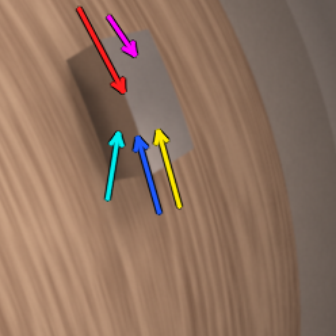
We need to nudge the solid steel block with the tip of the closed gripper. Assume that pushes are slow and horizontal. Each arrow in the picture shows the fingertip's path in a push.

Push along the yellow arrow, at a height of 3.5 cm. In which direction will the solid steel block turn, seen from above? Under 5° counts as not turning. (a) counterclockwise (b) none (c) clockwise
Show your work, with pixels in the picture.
The push goes from (179, 206) to (158, 131).
In the picture, it goes mostly up.
The center of mass is at (133, 103). Projected to the push's height, it's at (147, 98).
The push's line passes through the center of mass.
Pushing up, through the center of mass, slides it with almost no turn.
Answer: b
